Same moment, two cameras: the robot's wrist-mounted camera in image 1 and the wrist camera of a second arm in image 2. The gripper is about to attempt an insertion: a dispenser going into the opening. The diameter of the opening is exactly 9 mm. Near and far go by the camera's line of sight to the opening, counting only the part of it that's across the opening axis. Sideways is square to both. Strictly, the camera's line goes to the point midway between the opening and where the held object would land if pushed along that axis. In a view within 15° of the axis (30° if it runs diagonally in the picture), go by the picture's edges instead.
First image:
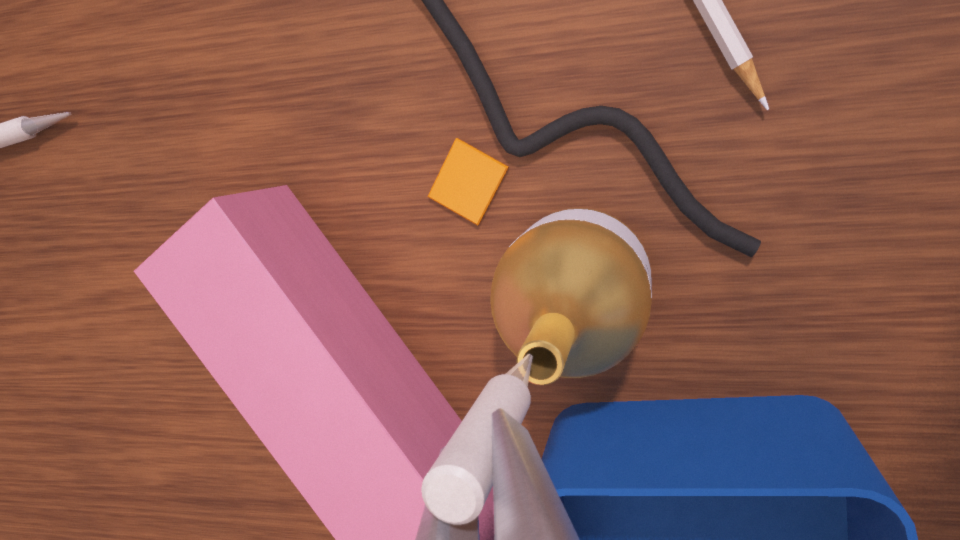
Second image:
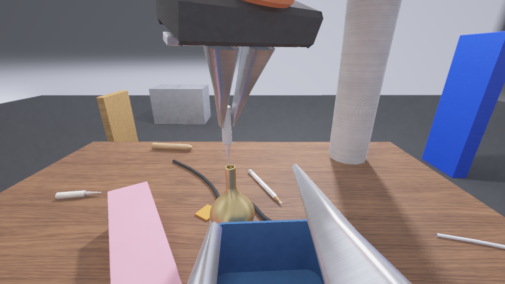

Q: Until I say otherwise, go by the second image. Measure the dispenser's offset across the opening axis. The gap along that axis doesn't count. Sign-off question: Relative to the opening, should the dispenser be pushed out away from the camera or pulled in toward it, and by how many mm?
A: In toward the camera, 2.8 mm

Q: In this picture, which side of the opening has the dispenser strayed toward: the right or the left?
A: It has strayed toward the left.

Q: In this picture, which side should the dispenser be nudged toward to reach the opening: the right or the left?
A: It should be nudged toward the right.

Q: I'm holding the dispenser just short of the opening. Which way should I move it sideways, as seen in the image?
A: Right.
